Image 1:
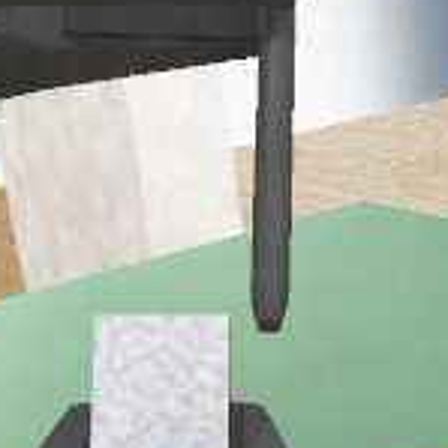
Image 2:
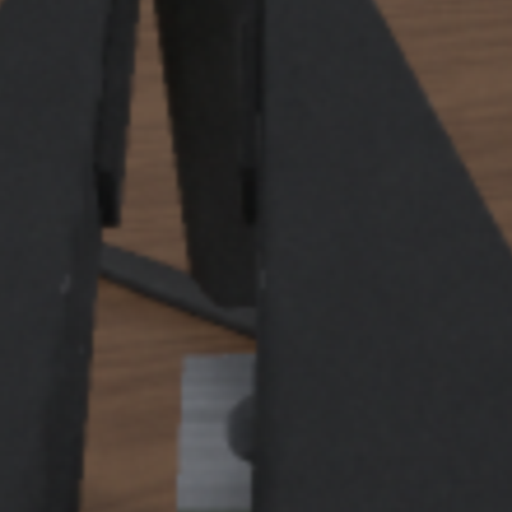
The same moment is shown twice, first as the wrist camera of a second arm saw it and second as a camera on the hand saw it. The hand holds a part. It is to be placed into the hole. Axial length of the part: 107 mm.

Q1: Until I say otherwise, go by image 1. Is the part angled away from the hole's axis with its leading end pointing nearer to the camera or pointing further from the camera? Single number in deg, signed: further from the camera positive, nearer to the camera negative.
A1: -2
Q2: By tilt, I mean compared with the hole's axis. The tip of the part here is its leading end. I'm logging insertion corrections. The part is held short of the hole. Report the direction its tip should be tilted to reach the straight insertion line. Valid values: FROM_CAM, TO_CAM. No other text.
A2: FROM_CAM
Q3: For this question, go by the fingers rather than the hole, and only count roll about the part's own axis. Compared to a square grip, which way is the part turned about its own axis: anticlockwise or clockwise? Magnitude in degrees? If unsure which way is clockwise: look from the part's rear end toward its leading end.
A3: 0°
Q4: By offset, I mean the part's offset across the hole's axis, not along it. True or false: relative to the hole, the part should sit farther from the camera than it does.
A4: False
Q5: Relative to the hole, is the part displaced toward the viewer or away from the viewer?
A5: Away from the viewer
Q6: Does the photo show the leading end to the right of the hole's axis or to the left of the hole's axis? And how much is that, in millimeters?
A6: right, 12 mm
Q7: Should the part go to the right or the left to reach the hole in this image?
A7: The left
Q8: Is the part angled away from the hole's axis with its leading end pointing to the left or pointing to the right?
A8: left
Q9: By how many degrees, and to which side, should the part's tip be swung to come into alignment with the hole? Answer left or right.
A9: 2 degrees, right
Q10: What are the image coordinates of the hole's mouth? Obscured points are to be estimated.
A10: (167, 336)
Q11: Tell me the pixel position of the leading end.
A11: (268, 327)
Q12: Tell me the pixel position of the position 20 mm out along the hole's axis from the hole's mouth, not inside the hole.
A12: (170, 181)
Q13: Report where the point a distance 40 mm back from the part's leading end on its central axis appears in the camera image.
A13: (276, 43)
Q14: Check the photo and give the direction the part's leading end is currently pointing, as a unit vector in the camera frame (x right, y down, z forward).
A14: [-0.03, 0.95, -0.32]
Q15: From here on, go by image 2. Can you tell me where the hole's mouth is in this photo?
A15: (287, 427)
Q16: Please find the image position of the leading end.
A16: (238, 295)
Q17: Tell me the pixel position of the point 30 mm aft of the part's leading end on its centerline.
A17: (211, 55)
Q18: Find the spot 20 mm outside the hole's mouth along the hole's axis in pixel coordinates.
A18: (279, 281)
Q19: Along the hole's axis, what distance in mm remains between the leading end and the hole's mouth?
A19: 2 mm
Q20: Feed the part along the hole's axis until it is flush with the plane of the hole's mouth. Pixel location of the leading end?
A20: (239, 310)
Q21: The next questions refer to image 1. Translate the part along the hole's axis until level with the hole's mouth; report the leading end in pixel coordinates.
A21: (268, 345)
